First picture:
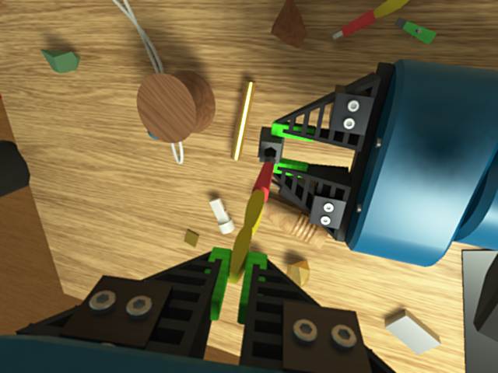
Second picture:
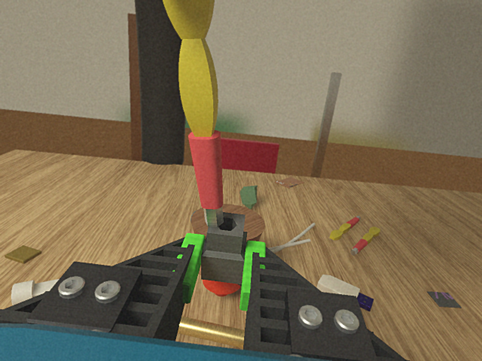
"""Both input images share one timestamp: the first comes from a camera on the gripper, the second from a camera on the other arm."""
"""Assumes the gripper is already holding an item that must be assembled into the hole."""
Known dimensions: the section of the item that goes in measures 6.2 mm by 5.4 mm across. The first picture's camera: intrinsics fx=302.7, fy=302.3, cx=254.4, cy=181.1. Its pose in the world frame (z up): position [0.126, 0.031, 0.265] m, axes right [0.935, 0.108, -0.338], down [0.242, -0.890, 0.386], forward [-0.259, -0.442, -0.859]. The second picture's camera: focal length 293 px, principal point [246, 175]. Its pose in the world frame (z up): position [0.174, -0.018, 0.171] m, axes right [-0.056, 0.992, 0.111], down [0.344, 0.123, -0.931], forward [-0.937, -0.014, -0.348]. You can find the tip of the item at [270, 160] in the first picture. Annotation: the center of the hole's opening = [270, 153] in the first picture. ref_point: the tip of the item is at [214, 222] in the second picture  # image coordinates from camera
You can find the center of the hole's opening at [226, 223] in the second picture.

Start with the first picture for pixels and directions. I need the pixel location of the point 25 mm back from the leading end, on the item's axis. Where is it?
[262, 187]
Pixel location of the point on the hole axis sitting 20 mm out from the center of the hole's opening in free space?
[268, 168]
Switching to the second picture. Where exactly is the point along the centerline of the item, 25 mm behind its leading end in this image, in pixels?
[206, 152]
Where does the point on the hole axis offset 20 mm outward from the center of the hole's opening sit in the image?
[230, 174]
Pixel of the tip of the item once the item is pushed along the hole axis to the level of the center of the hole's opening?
[214, 223]
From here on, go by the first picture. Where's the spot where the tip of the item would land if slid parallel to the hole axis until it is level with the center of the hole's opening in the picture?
[270, 160]
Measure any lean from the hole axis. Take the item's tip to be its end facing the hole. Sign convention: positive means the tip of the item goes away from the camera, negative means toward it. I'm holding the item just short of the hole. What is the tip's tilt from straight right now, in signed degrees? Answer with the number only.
-8
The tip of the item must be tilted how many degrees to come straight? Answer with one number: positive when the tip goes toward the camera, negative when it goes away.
-8°
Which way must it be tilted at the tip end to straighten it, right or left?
left
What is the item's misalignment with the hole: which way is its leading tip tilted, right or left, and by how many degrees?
Right, 6 degrees
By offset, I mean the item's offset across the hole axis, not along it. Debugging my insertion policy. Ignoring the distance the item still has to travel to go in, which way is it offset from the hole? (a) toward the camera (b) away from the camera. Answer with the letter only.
b
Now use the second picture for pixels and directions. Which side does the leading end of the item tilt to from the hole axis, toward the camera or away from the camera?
Toward
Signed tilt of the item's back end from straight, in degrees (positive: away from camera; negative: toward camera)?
+6°
